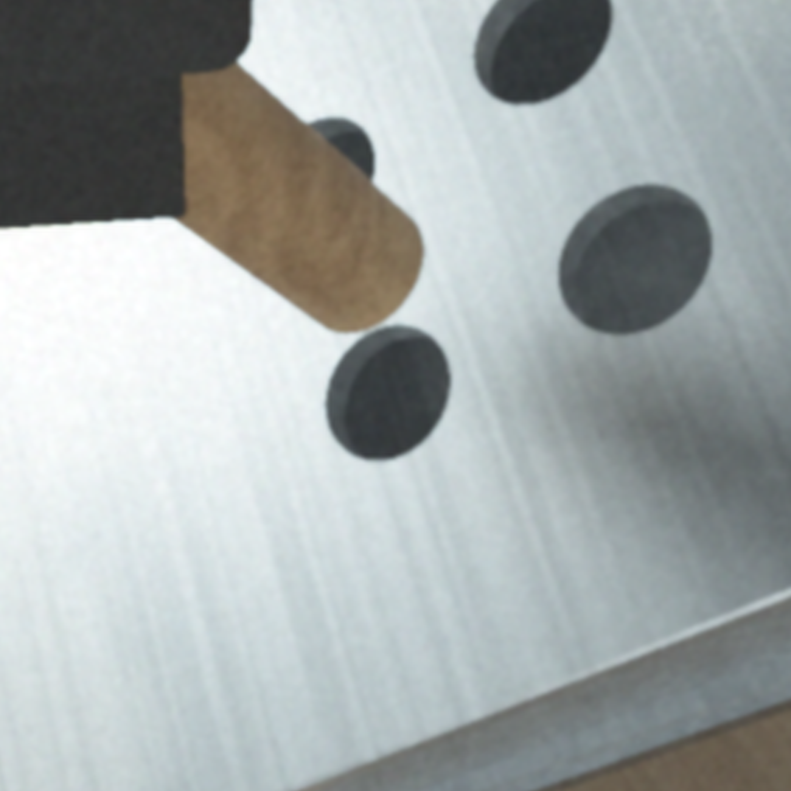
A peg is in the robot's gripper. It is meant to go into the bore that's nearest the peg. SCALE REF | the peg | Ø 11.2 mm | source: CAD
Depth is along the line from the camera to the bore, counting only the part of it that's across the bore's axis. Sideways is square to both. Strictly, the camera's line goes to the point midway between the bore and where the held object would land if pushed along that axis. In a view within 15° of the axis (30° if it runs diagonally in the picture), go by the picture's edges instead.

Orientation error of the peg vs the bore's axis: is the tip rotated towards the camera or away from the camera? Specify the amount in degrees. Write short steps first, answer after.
Tip at (362, 269)
20 mm back along its center line: (221, 156)
If it were straight, that would be at (224, 175)
The difference has a component of 12.7 px away from the camera
At about 10.41 px/mm, that's 12.7 / 10.41 = 1.2 mm
Its tail end leans asin(1.2 / 20) = 3° that way, so its tip points towards the camera
So: 3° towards
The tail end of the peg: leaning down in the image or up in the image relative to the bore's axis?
Up
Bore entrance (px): (386, 392)
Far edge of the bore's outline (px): (337, 361)
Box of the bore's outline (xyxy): [324, 324, 451, 461]
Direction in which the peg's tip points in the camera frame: [0.62, 0.23, 0.75]
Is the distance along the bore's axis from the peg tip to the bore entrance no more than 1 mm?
No
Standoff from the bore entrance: 11.8 mm
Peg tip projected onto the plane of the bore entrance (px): (428, 314)
